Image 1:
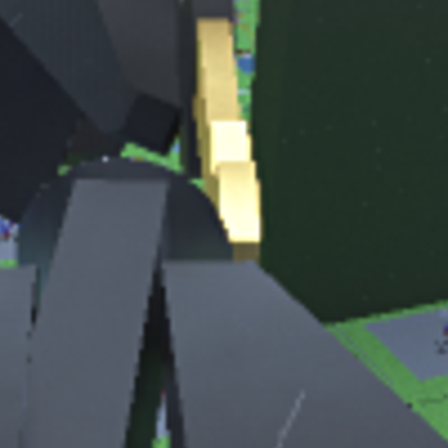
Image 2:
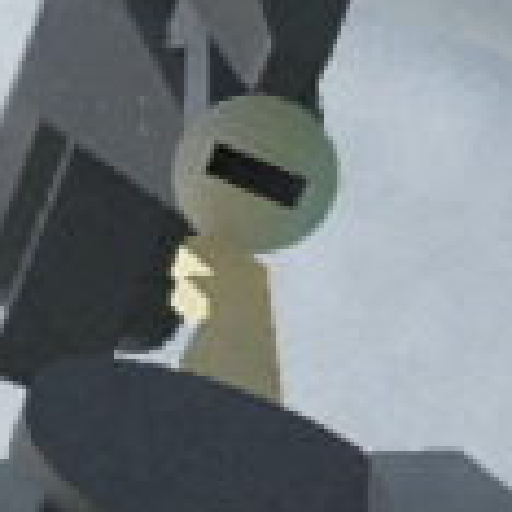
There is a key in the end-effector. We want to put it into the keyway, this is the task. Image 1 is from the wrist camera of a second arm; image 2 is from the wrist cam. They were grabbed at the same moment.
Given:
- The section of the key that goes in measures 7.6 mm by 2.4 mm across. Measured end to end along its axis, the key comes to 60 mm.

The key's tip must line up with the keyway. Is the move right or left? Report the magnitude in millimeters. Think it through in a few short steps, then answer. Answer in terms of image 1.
Tip at x=239, y=256, keyway at x=123, y=260
Gap along the axis ≈ 0.3 mm
Pushed straight in, it lands at x=239, y=257
Its miss has a component of 114.1 px right
Scale that way ≈ 16.13 px/mm
Offset = 114.1 / 16.13 = 7.1 mm
Answer: left, 7.1 mm
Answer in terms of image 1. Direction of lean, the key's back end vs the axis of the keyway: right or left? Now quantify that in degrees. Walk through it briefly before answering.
Tip at x=239, y=256
50 mm back along its center line: x=202, y=1
If it were straight, that would be at x=257, y=16
The difference has a component of 56.5 px left
At about 11.72 px/mm, that's 56.5 / 11.72 = 4.8 mm
Its back end leans asin(4.8 / 50) = 6° that way, so its tip points right
Answer: left, 6°
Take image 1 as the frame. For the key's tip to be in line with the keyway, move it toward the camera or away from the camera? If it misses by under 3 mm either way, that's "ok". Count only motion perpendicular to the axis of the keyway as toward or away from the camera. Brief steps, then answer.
Image 1: tip at x=239, y=256, keyway at x=123, y=260
Image 2: tip at x=218, y=251, keyway at x=256, y=176
Let g be the gap along the axis, d the offset away from image 1's camera, and s the offset to the right in image 1
s ≈ 7.1 mm
In image 1 it looks 1.7 mm out along the axis: 0.42 g - 0.91 d + 0.07 s = 1.7
In image 2 it looks 6.0 mm out along the axis: 0.37 g + 0.3 d + 0.88 s = 6.0
Solving: g = 0.3 mm, d = -1.2 mm
Answer: ok
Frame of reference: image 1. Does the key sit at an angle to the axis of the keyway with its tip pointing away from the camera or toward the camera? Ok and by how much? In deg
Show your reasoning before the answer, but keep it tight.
Tip at x=239, y=256
50 mm back along its center line: x=202, y=1
If it were straight, that would be at x=257, y=16
The difference has a component of 7.4 px toward the camera
At about 11.47 px/mm, that's 7.4 / 11.47 = 0.6 mm
Its back end leans asin(0.6 / 50) = 1° that way, so its tip points away from the camera
Answer: away, 1°
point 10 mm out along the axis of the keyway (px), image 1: x=136, y=198
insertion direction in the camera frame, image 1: [-0.06, 0.48, -0.88]
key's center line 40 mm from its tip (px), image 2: x=227, y=448
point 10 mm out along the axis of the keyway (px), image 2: x=258, y=224
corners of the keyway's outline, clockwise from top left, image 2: x=216, y=141, x=309, y=179, x=294, y=210, x=203, y=172
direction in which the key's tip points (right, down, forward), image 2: [-0.06, -0.48, 0.88]
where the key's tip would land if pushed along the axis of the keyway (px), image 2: x=218, y=249
